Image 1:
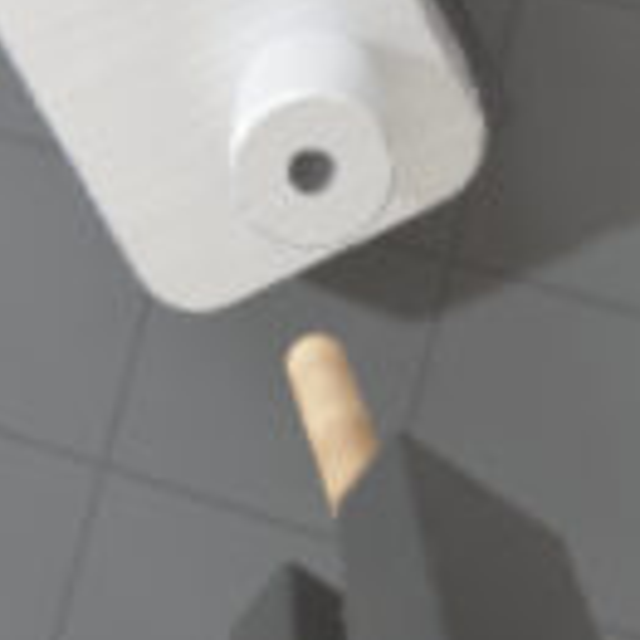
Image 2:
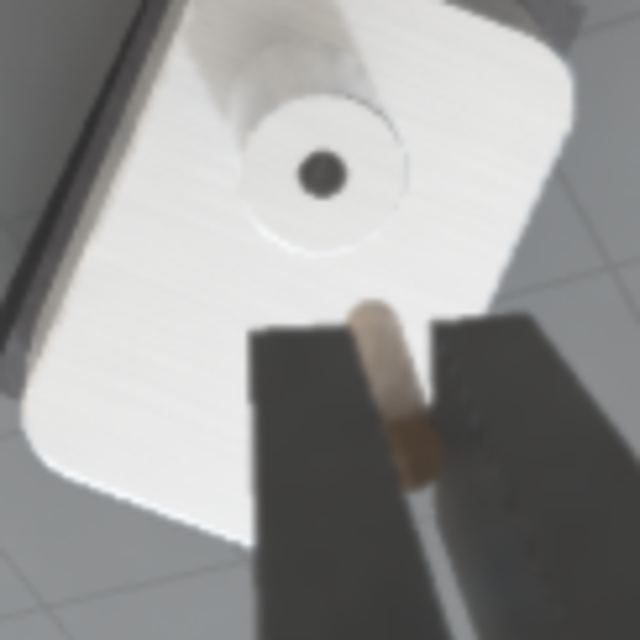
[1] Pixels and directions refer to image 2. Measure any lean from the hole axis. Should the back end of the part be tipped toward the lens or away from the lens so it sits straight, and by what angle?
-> Away from the lens, 11.0°
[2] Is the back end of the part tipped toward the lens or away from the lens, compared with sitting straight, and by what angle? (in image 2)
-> Toward the lens, 11.0°
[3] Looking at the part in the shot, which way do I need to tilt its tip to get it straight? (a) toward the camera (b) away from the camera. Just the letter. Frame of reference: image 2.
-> a
